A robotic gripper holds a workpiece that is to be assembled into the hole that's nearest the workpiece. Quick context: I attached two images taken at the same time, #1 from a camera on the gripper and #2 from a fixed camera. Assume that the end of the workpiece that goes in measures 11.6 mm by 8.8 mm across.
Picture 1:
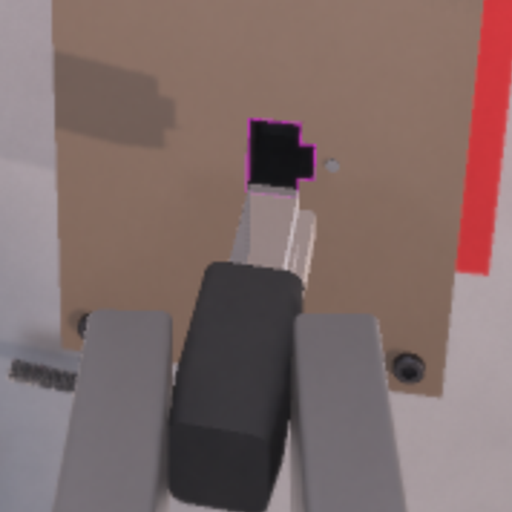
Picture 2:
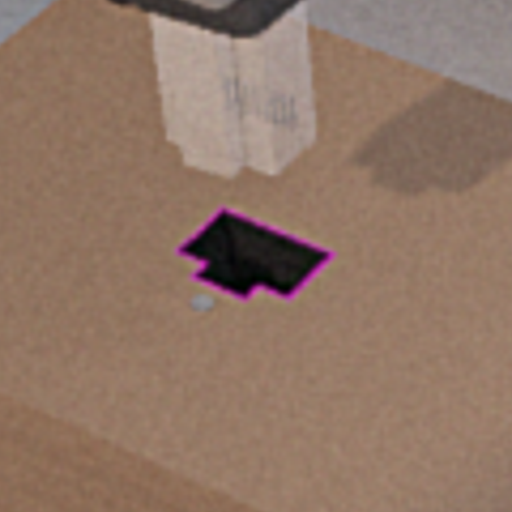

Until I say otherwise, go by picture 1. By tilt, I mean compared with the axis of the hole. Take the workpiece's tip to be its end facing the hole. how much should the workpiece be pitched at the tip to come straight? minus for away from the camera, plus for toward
-5°

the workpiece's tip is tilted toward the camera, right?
yes

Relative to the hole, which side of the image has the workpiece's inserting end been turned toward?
Right

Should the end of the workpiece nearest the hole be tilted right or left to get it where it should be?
left

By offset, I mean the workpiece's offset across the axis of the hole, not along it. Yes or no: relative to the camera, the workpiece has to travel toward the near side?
No

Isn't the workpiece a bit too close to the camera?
Yes

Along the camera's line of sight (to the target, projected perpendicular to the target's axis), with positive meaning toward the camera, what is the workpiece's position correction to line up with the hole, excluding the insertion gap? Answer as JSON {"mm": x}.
{"mm": -0.8}

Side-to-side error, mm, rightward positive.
1.6 mm
